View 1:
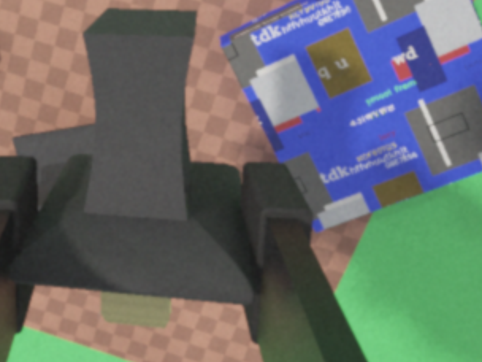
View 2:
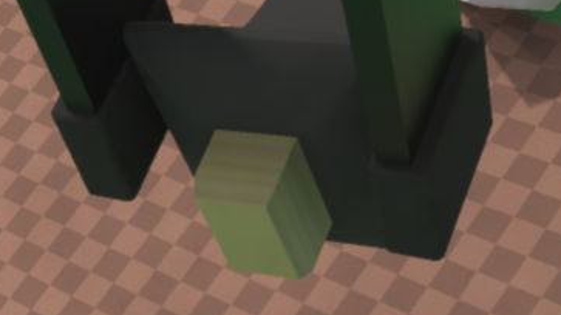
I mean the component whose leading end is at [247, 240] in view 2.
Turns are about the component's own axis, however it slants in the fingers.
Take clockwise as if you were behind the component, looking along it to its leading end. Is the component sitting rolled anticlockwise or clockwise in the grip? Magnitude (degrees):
6° clockwise
